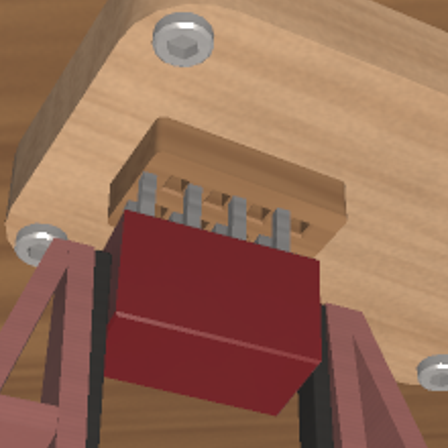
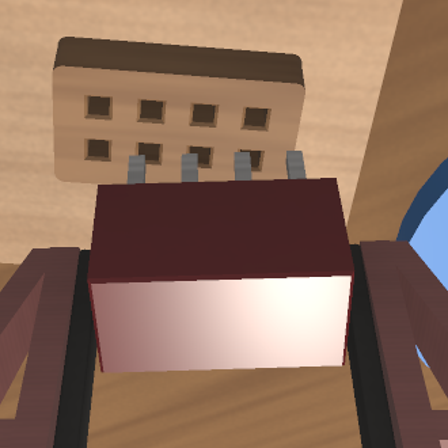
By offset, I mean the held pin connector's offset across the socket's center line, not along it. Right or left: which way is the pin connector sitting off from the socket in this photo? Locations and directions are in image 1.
left
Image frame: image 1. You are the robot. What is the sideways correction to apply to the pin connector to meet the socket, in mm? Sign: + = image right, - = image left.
+2 mm
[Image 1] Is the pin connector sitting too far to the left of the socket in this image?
Yes
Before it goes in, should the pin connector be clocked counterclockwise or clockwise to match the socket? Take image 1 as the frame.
clockwise
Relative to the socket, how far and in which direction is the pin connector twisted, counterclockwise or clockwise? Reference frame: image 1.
It's twisted 6° counterclockwise.
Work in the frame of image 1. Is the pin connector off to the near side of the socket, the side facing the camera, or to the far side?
near
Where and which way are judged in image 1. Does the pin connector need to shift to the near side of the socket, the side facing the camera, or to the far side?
far
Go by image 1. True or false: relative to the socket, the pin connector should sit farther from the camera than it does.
True
